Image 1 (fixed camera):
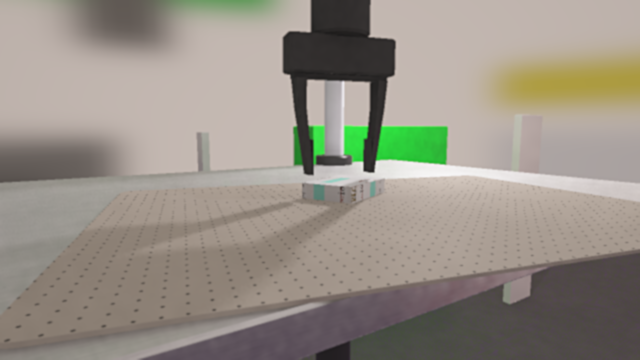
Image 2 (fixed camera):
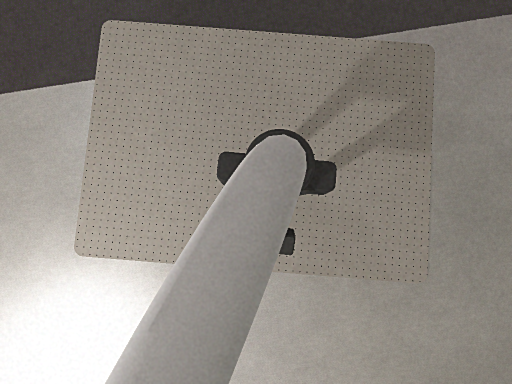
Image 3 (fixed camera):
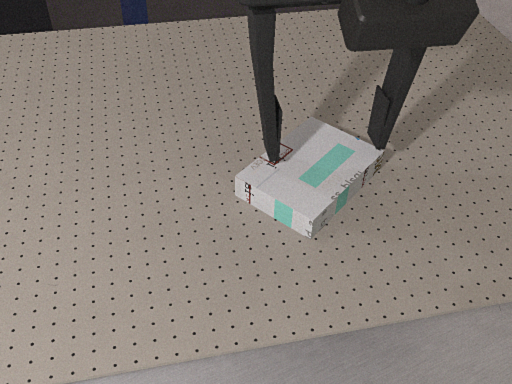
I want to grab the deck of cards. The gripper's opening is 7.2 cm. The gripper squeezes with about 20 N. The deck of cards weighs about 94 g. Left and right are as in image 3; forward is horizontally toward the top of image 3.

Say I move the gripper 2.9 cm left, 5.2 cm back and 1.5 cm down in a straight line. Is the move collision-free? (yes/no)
no
